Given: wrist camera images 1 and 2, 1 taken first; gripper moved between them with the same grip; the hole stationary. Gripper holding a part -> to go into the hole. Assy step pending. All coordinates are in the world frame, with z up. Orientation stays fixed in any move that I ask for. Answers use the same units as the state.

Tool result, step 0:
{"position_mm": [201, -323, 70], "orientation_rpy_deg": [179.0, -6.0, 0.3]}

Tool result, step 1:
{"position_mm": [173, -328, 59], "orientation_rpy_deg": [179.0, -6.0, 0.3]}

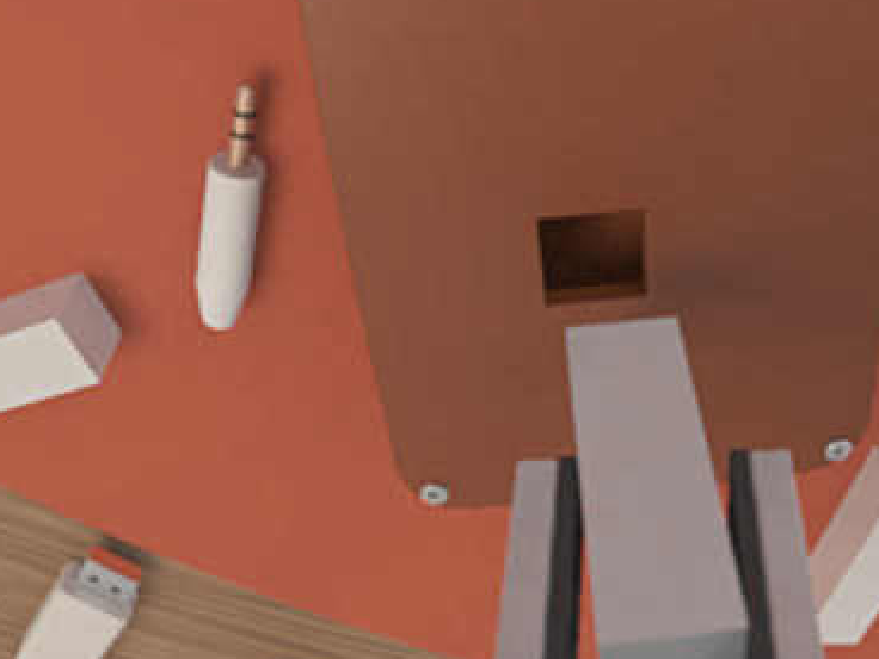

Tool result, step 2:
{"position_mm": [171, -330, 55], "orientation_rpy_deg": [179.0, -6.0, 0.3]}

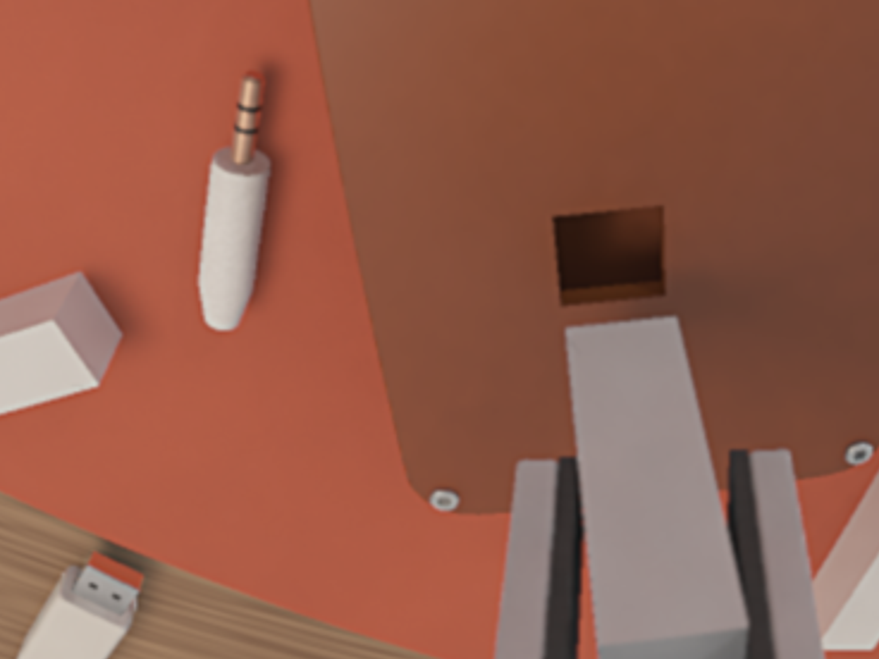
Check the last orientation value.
[179.0, -6.0, 0.3]
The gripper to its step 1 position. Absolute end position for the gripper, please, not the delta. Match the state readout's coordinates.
[173, -328, 59]
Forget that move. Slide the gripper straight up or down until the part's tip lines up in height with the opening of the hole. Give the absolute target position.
[171, -330, 42]
